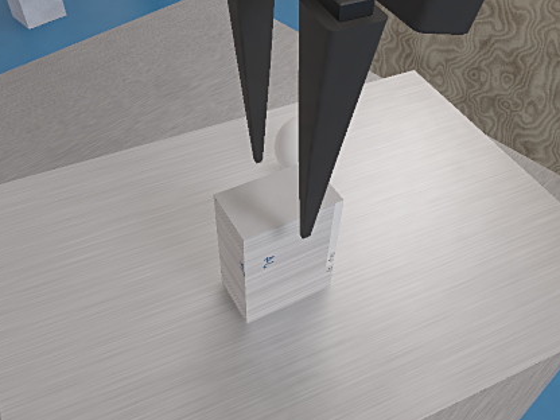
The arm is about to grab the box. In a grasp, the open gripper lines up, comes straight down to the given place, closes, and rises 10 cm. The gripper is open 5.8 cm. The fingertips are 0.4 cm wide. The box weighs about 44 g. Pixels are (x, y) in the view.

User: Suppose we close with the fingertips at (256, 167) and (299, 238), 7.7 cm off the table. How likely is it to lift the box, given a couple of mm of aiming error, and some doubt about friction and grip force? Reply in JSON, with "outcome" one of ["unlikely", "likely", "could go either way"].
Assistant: {"outcome": "could go either way"}
